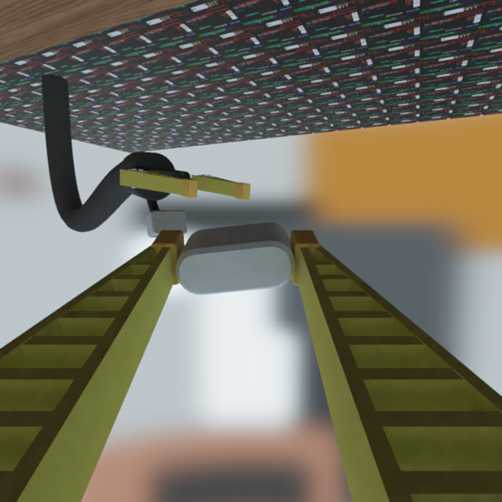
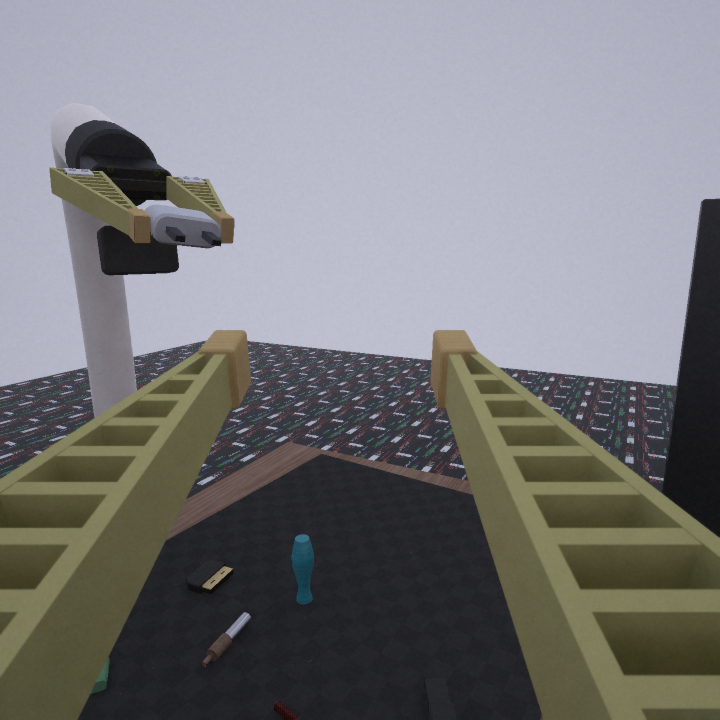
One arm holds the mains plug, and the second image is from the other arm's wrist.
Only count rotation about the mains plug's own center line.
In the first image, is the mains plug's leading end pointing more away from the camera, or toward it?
Away

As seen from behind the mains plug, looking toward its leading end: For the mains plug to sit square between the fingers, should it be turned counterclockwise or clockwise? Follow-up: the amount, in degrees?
7° clockwise

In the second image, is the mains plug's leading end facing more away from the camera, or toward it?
Toward

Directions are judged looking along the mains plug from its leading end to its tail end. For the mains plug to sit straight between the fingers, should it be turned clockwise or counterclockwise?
Counterclockwise
